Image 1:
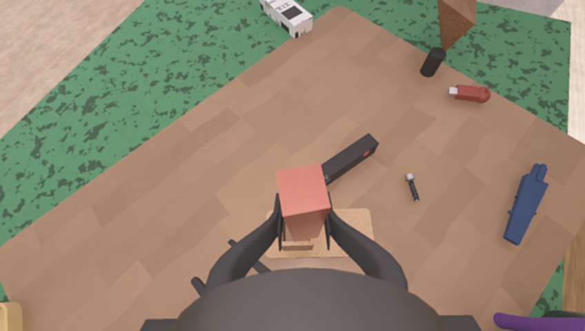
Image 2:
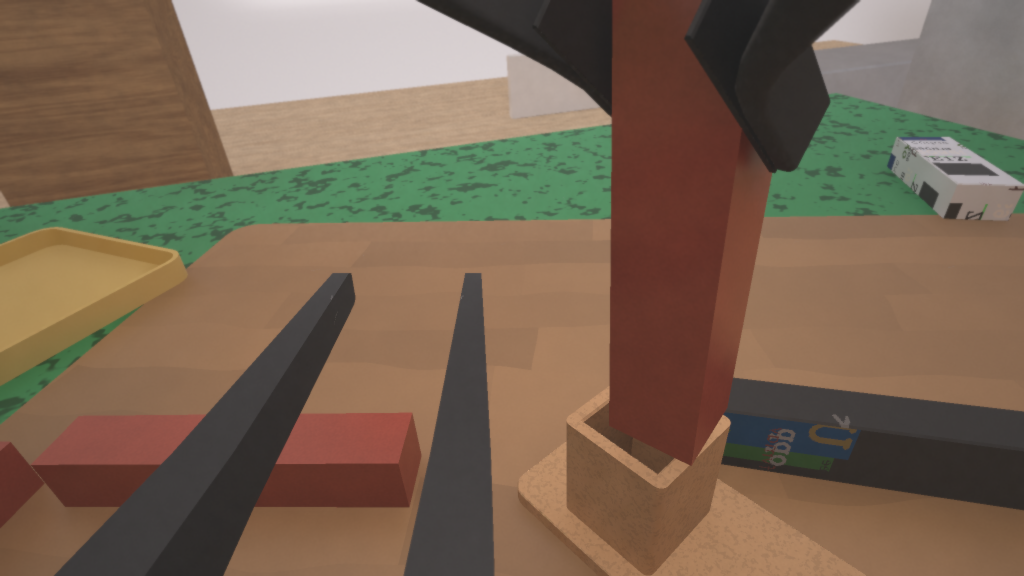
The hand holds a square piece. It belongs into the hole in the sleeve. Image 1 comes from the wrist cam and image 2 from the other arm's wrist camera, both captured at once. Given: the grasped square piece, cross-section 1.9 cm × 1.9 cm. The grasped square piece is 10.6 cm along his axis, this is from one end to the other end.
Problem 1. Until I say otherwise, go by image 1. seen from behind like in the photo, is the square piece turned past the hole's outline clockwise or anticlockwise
anticlockwise
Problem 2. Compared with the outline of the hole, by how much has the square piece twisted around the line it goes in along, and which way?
Anticlockwise, 9°.
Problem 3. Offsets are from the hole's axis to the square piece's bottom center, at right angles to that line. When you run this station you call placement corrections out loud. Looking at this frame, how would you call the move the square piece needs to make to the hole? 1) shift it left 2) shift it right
1
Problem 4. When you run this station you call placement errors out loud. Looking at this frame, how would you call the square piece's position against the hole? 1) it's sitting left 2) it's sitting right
2
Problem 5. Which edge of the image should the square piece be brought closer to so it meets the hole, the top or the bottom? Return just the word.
top
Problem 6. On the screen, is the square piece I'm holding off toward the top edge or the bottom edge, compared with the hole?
bottom
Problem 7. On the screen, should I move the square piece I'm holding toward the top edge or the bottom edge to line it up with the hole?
top
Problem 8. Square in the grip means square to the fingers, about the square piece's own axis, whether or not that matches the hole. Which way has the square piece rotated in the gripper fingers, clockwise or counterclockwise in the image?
Counterclockwise
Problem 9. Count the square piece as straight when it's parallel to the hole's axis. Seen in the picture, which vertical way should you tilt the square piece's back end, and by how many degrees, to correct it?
Up, 3°
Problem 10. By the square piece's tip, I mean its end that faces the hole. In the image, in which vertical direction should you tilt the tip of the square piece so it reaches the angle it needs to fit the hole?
Down
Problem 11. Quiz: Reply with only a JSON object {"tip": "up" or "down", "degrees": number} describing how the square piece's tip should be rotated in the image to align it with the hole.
{"tip": "down", "degrees": 3}
